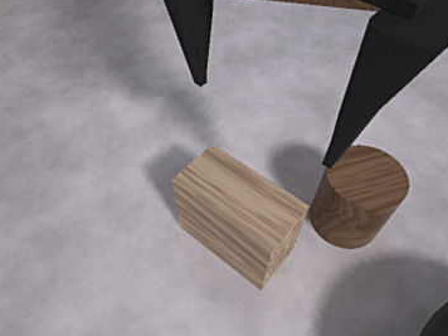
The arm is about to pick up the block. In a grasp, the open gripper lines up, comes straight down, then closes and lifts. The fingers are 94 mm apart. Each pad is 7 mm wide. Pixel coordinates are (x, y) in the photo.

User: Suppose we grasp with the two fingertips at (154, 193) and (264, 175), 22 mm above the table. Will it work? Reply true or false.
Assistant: false
